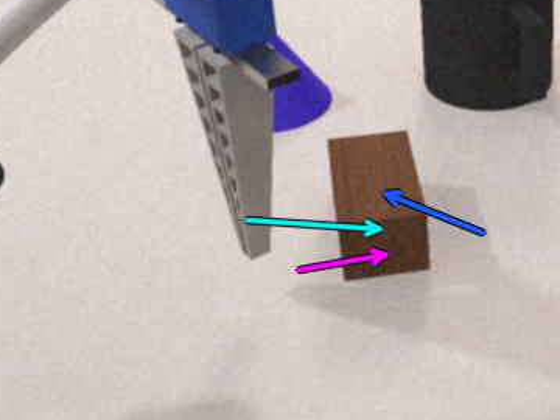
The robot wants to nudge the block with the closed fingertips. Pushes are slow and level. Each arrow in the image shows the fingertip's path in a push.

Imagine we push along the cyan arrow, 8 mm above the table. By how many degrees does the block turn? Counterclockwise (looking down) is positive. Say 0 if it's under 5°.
29
